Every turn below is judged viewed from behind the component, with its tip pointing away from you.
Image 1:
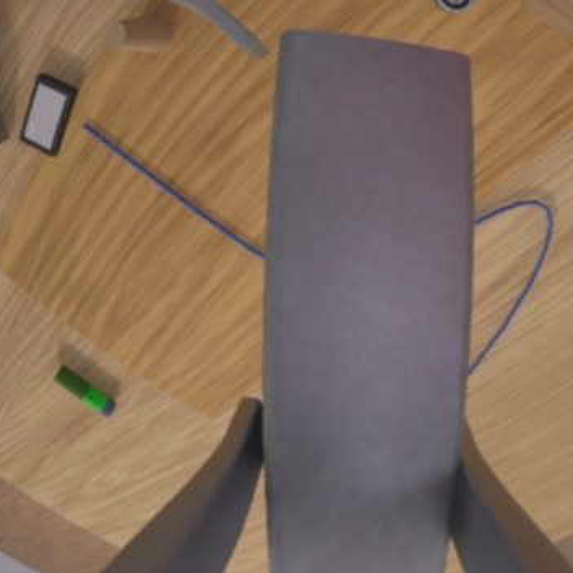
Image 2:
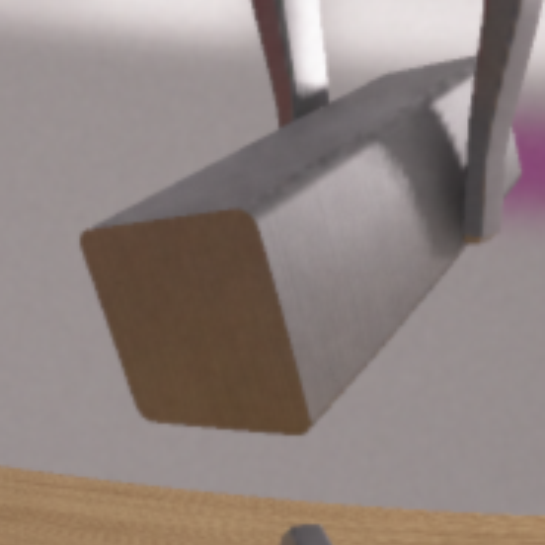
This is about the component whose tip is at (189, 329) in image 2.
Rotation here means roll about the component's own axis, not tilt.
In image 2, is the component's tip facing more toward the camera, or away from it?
toward
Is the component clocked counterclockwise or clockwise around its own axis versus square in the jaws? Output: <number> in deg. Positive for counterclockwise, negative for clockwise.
-12
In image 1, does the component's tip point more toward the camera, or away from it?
away
